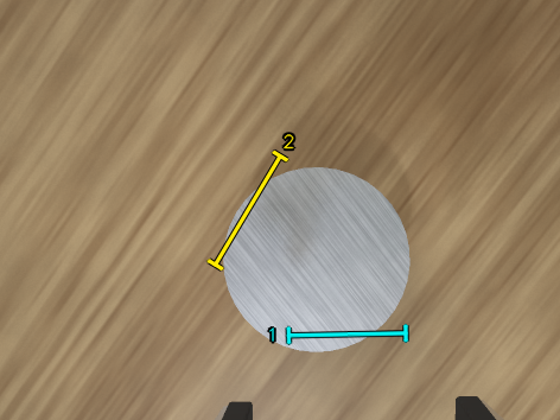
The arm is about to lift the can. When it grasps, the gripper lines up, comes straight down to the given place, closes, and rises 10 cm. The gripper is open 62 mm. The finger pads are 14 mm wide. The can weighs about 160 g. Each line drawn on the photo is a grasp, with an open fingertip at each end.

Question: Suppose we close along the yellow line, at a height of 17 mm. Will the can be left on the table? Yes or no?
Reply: Yes
